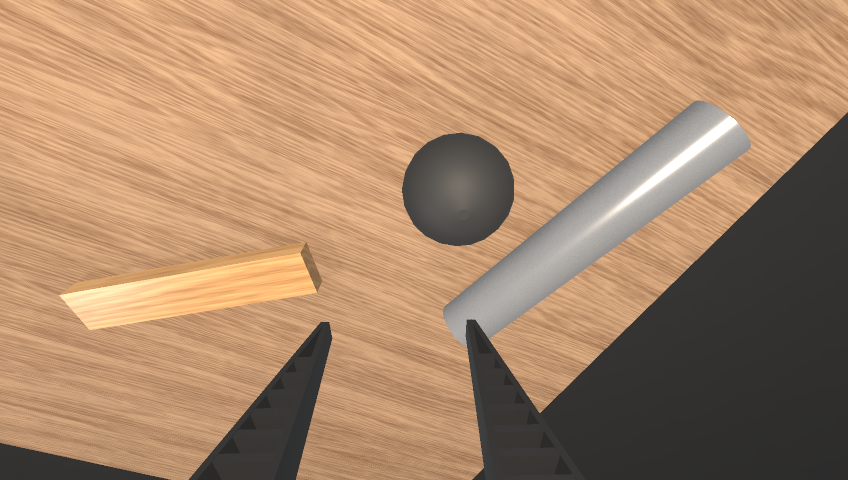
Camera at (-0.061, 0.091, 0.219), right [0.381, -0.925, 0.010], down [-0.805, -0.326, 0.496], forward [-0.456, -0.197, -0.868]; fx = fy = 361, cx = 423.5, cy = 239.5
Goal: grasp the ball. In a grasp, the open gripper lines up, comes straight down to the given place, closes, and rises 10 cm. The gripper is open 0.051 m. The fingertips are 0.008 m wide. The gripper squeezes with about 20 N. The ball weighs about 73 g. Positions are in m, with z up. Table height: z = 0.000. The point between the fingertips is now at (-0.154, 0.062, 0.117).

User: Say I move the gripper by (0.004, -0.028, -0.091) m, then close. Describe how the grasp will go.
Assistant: It slips out as the fingers close.
